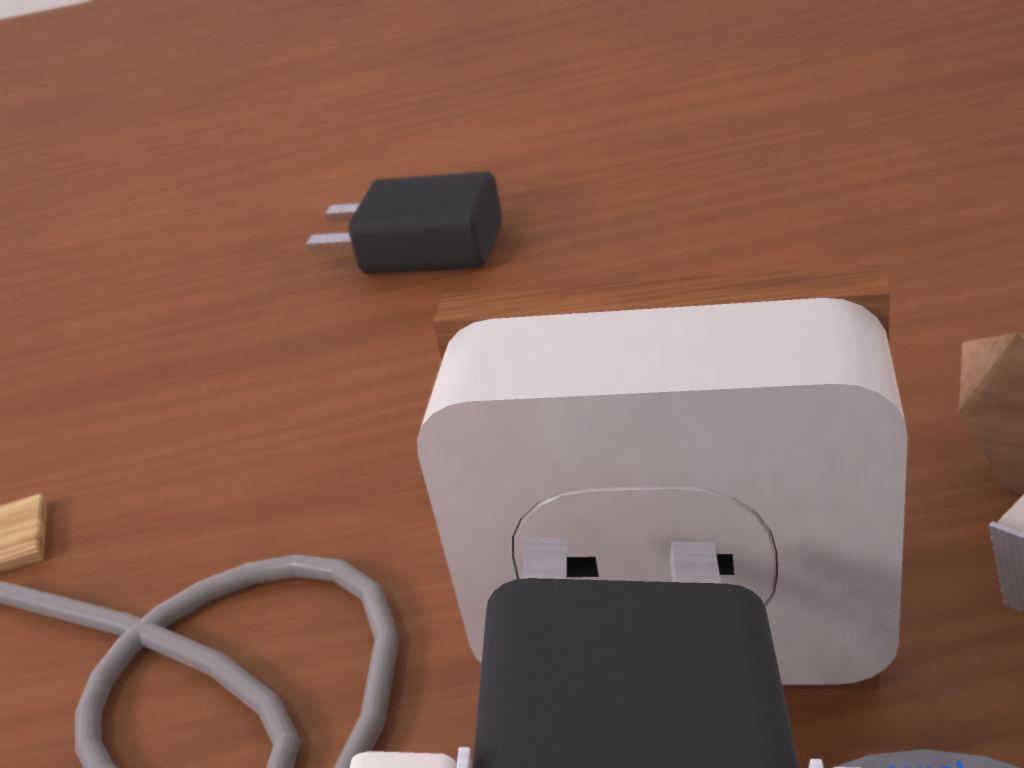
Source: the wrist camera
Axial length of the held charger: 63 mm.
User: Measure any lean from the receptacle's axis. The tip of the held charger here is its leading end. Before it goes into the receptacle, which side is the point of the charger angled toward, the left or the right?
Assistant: It's angled toward the left.
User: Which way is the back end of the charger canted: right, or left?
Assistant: It's canted right.
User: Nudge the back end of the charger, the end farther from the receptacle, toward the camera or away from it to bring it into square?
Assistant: Away from it
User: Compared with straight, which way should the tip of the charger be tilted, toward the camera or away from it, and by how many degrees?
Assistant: Toward the camera, 5°
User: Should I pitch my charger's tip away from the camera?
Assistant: No.
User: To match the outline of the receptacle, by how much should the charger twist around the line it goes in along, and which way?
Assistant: Anticlockwise, 9°.
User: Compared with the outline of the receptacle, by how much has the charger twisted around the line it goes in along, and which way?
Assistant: Clockwise, 9°.
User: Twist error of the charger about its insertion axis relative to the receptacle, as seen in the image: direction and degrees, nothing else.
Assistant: clockwise 9°
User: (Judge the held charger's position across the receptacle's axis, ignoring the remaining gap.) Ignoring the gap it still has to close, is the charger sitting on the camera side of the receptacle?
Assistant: Yes
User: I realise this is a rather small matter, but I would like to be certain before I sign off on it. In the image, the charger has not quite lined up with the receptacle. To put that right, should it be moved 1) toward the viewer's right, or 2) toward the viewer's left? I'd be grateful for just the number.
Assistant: 1
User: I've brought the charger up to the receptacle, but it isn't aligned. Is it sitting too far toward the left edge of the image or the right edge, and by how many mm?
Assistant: The left edge, 4 mm
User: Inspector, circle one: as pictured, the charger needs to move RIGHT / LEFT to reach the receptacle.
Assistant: Right
